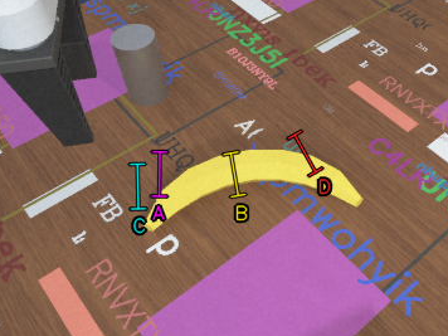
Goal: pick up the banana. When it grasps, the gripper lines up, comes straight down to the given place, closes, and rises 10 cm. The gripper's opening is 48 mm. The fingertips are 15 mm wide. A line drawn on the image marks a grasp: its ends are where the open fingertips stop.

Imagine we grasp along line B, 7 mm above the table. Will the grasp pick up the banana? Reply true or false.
true
